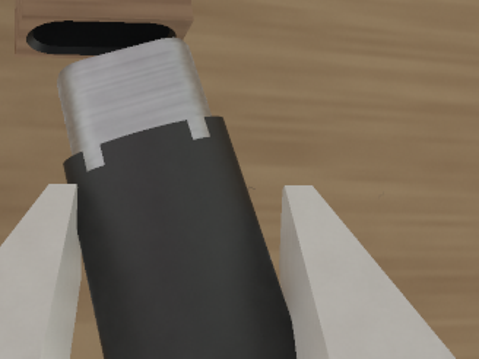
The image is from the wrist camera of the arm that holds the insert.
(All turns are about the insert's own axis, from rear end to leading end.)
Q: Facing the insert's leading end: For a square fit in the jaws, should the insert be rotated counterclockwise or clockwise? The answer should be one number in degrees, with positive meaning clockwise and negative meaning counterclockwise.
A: 0

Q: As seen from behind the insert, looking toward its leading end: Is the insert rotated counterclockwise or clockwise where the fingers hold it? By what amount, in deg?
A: 0°
